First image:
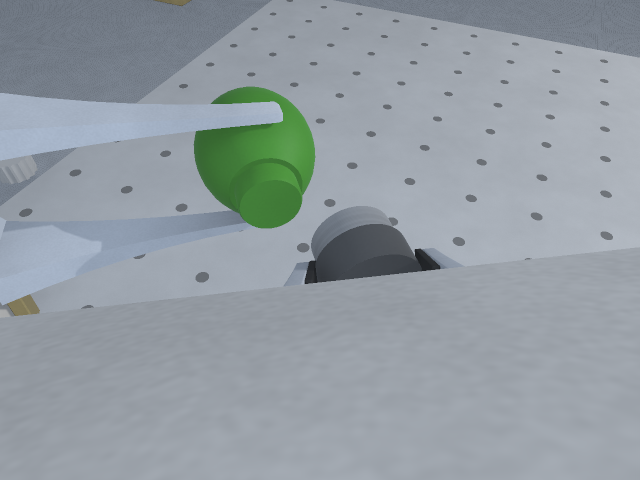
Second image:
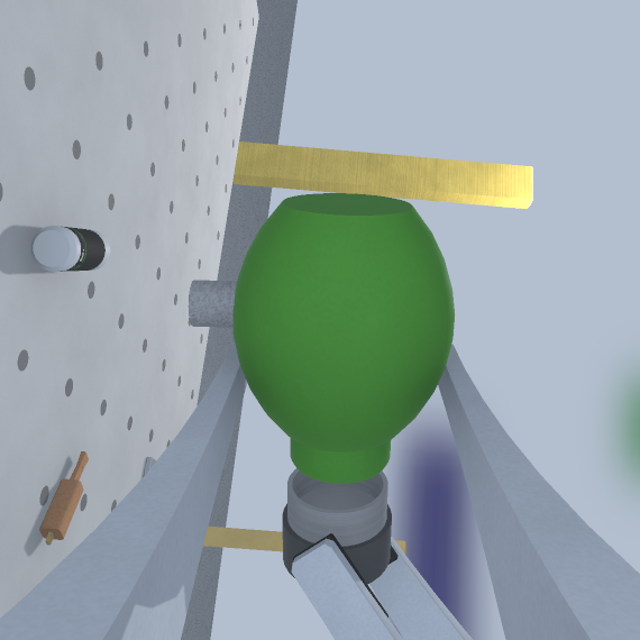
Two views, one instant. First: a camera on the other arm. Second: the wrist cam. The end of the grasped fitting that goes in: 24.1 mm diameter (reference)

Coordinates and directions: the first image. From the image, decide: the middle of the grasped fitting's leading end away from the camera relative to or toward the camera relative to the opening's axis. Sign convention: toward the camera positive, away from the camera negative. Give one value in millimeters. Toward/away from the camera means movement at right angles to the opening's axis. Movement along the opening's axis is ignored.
7
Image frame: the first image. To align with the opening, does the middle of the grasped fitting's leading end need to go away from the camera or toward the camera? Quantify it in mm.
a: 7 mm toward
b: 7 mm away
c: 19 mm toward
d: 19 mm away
b
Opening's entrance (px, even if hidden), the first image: [351, 238]
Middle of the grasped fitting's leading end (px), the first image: [271, 205]
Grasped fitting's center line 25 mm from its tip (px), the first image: [259, 165]
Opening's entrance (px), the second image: [337, 482]
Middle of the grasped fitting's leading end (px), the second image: [340, 456]
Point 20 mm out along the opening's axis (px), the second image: [339, 419]
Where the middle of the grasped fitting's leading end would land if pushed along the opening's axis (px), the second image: [338, 535]
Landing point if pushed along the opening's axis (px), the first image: [284, 248]
